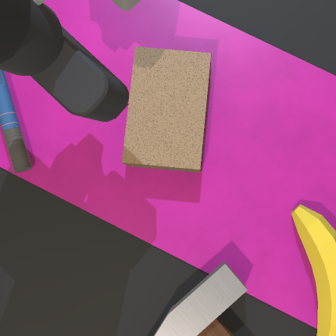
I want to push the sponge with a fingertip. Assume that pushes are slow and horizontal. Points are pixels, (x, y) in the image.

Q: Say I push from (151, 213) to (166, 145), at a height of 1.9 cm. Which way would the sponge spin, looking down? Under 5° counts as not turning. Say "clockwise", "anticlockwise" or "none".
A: none
